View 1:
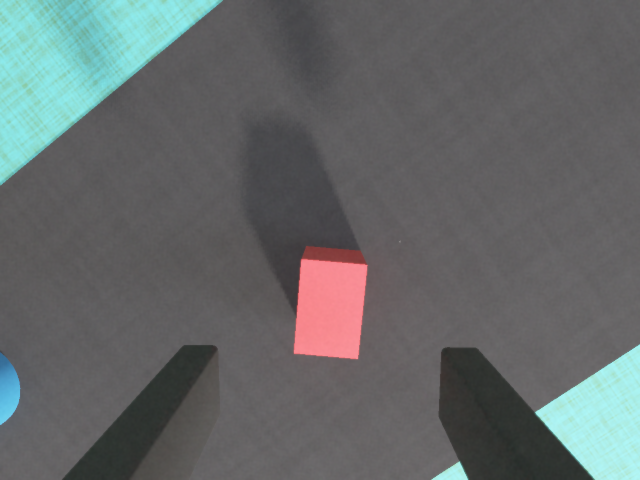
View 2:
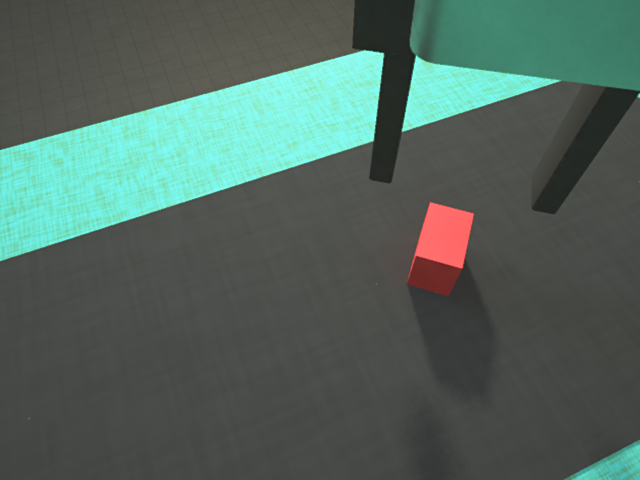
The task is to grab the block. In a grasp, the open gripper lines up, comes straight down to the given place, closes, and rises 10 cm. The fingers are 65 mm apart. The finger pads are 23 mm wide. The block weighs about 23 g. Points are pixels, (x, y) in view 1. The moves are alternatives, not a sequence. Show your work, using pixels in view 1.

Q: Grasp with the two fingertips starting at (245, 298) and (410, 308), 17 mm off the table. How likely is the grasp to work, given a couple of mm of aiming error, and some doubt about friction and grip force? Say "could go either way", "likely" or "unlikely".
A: Way in: clear.
The fingers overlap it by 15 mm from their tips.
Width at the pads: 23 mm
Once gripped, the pads press on it head-on.
Weight: about 23 g
Center of mass: (330, 297), 2 mm horizontally from the middle of where it's gripped
The pads can hold that.
Answer: likely

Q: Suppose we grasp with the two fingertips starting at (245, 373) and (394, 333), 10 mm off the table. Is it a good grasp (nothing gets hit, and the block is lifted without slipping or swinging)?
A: Way in: clear.
The fingers overlap it by 22 mm from their tips.
They meet a corner or a slope.
That's too steep for friction to hold.
Answer: No
